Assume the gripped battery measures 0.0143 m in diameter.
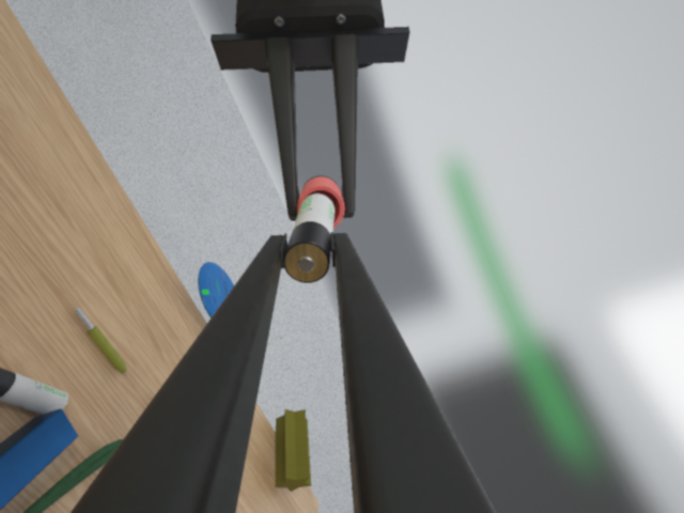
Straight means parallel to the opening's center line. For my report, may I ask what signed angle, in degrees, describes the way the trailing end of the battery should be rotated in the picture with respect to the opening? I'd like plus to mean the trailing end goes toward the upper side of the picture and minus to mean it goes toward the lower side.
+7°
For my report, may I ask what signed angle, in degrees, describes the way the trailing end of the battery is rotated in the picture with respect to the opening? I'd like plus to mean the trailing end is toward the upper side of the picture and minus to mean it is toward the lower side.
-7°
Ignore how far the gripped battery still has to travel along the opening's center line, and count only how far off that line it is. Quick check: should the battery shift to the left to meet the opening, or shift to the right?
It should shift to the right.
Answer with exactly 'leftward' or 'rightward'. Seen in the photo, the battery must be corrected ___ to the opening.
rightward
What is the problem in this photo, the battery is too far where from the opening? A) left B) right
A
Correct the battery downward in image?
Yes
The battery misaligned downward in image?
No
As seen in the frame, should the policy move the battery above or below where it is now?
Below
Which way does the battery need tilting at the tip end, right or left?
Left
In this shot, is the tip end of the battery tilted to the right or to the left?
It's tilted to the right.
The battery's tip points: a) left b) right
b
